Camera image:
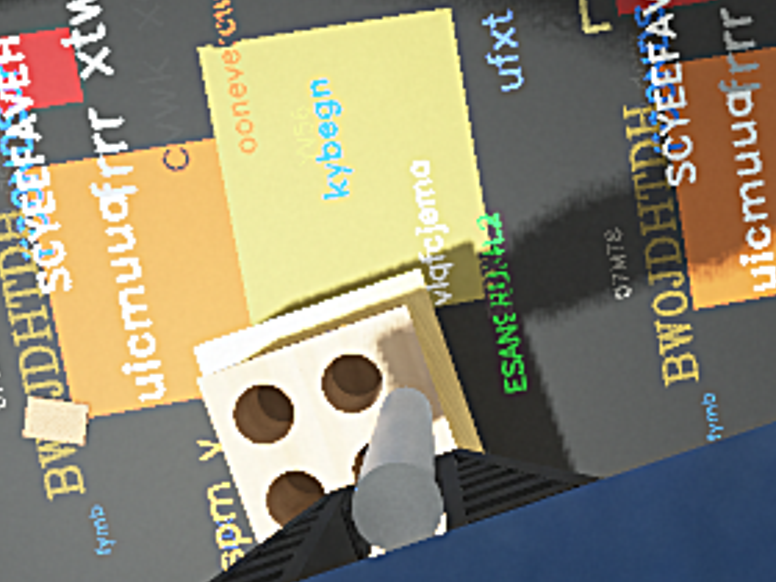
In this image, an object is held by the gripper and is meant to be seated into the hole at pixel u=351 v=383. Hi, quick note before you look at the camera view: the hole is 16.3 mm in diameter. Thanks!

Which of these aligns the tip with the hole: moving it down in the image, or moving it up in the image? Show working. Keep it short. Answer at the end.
Tip at [405, 412], hole at [351, 383]
Gap along the axis ≈ 2.5 mm
Pushed straight in, it lands at [405, 411]
Its miss has a component of 28.0 px down in the image
Scale that way ≈ 3.73 px/mm
Offset = 28.0 / 3.73 = 7.5 mm
Final answer: Up
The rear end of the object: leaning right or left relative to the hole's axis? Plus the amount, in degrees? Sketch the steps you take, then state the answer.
Tip at [405, 412]
50 mm back along its center line: [402, 452]
If it were straight, that would be at [412, 448]
The difference has a component of 10.3 px left
At about 5.03 px/mm, that's 10.3 / 5.03 = 2.0 mm
Its rear end leans asin(2.0 / 50) = 2° that way, so its tip points right
Final answer: 2° left
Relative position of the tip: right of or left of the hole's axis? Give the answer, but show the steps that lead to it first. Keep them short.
Tip at [405, 412], hole at [351, 383]
Gap along the axis ≈ 2.5 mm
Pushed straight in, it lands at [405, 411]
Its miss has a component of 53.3 px right
Scale that way ≈ 3.76 px/mm
Offset = 53.3 / 3.76 = 14.2 mm
Final answer: Right
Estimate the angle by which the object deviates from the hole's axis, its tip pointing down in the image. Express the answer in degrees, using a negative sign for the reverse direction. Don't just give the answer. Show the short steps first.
Tip at [405, 412]
50 mm back along its center line: [402, 452]
If it were straight, that would be at [412, 448]
The difference has a component of 4.1 px down in the image
At about 4.98 px/mm, that's 4.1 / 4.98 = 0.8 mm
Its rear end leans asin(0.8 / 50) = 1° that way, so its tip points up in the image
Final answer: -1
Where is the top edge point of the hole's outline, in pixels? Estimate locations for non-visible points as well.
[351, 352]
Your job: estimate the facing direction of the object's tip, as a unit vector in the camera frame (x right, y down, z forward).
[-0.02, -0.08, 1.00]
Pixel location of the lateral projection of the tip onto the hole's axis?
[351, 384]
